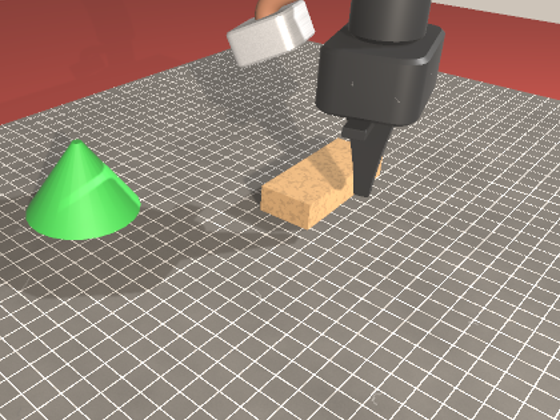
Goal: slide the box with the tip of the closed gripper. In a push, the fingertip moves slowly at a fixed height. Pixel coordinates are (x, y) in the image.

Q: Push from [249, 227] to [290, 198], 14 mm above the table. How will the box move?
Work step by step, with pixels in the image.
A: In the image, it goes mostly right.
The center of mass is at [324, 180]. Projected to the push's height, it's at [324, 175].
The push's line passes through the center of mass.
Pushing right, through the center of mass, slides it with almost no turn.
Answer: It slides along with almost no turn.
